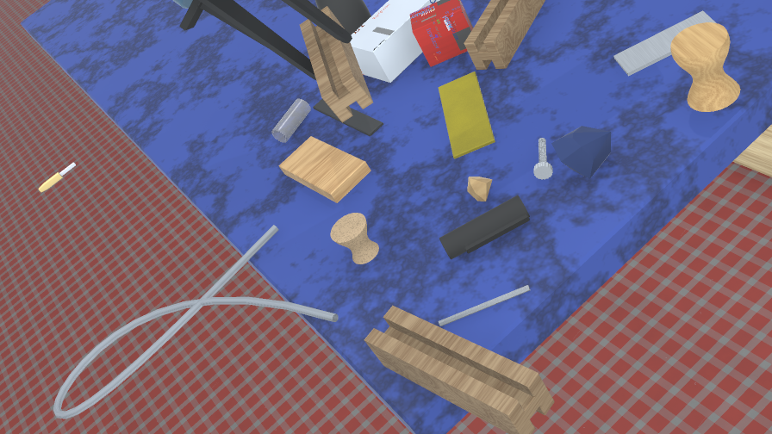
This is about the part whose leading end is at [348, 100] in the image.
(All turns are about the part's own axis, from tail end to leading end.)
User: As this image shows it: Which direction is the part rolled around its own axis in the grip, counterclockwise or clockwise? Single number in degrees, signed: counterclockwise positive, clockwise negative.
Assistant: -26
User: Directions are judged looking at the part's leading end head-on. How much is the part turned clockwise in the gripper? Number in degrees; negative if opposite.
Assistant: 26
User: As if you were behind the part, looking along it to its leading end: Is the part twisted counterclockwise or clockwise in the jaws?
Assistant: counterclockwise
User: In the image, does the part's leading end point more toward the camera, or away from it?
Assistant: toward
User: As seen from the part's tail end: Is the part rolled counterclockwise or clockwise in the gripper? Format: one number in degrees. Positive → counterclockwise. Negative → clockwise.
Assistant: 26
